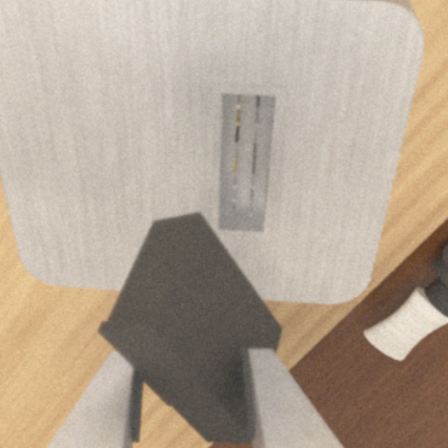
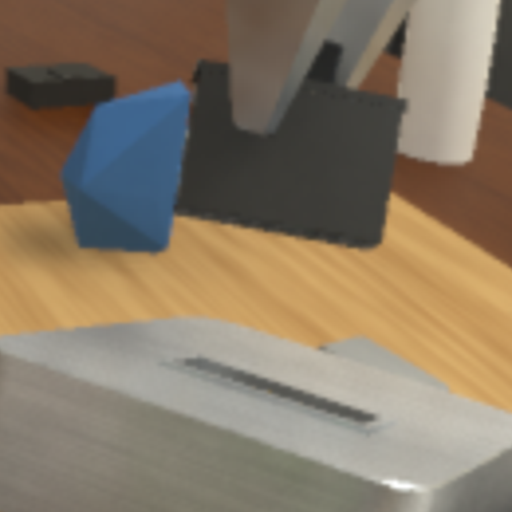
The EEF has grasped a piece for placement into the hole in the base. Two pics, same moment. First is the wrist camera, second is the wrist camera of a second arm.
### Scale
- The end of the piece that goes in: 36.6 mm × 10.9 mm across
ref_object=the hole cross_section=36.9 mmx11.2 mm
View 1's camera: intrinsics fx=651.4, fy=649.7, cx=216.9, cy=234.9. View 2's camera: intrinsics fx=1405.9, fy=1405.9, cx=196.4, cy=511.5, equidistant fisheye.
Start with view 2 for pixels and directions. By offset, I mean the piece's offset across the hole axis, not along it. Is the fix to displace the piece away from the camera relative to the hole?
No

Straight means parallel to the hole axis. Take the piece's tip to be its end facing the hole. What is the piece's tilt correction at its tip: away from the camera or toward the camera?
The tip needs 14° away from the camera.

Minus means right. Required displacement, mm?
-7.1 mm

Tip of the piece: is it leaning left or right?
Right.
